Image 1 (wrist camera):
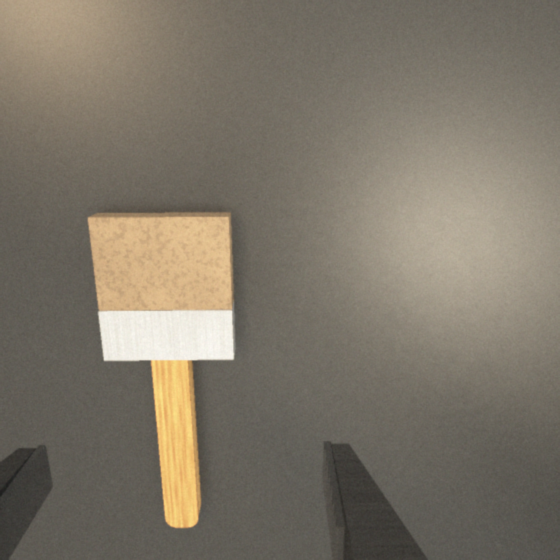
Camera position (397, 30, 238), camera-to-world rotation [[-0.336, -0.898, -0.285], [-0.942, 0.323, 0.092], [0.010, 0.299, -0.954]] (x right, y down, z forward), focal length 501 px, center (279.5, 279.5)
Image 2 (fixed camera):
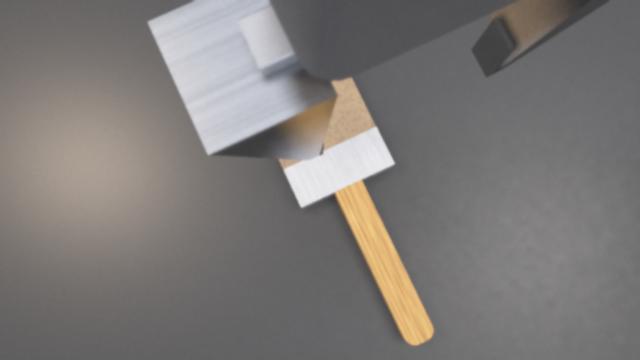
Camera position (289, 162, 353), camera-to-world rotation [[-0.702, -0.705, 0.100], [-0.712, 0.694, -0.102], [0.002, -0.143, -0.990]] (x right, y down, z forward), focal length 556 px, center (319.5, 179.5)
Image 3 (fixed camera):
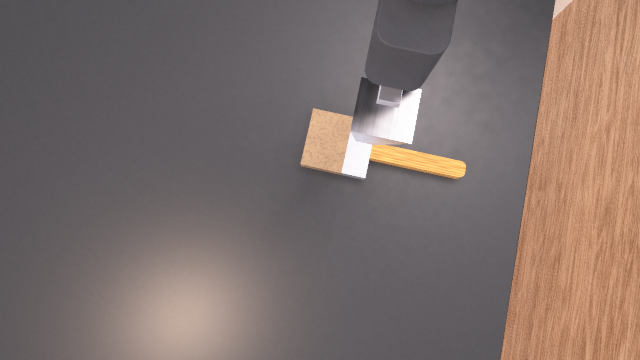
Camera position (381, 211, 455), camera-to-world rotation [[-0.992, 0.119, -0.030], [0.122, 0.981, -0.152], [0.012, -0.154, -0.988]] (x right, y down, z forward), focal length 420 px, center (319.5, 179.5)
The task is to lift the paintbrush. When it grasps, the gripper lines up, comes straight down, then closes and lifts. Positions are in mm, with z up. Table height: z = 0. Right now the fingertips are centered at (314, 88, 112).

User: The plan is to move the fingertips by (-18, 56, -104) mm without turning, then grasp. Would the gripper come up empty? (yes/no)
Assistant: no

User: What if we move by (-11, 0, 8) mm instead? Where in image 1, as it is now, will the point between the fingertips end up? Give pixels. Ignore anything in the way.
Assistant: (197, 512)

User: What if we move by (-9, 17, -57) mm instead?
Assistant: (179, 404)
